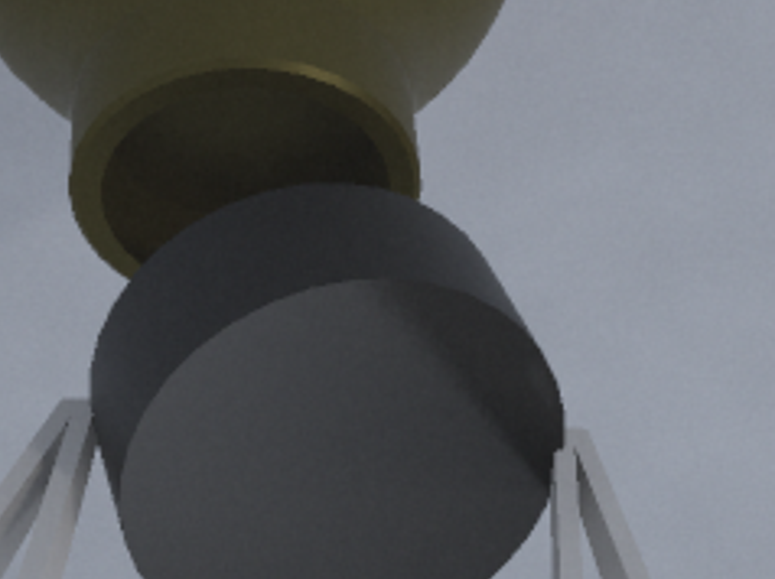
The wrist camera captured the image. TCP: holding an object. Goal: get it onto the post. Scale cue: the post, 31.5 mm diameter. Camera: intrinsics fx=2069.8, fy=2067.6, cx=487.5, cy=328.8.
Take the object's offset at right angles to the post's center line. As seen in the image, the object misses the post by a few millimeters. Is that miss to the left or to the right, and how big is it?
To the right, 4 mm
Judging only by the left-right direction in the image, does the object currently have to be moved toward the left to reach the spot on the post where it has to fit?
Yes
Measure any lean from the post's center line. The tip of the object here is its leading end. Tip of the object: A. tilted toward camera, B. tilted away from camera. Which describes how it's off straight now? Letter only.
B
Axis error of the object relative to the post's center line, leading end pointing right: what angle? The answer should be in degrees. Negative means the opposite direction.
-11.5
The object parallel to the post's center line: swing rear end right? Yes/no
no
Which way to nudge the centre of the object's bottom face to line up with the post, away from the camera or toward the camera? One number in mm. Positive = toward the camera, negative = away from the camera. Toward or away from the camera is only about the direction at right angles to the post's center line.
+5
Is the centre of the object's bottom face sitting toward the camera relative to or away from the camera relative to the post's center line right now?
away
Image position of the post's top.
(247, 197)
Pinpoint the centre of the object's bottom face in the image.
(303, 369)
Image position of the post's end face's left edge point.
(76, 203)
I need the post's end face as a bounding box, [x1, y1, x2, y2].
[76, 69, 414, 310]
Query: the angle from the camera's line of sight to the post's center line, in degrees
43.9°
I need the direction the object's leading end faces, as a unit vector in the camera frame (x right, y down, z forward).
[-0.31, -0.53, 0.79]
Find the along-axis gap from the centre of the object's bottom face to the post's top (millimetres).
16 mm
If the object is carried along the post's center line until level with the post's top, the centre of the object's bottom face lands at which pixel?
(295, 237)
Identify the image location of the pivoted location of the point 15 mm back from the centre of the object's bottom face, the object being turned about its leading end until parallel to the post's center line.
(310, 507)
